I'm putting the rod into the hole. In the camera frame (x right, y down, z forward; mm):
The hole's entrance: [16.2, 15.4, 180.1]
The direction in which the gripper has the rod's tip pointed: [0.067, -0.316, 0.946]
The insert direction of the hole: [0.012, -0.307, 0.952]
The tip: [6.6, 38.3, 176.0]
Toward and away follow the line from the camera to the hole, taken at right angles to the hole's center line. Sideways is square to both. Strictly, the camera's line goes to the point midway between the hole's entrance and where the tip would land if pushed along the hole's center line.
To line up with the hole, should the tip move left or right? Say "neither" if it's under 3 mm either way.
right

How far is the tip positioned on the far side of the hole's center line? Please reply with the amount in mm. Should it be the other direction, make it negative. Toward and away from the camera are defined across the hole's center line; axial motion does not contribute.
+19.3

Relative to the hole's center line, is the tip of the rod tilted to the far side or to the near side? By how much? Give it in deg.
0°

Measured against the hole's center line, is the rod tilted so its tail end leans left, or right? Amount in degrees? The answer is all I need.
left, 3°
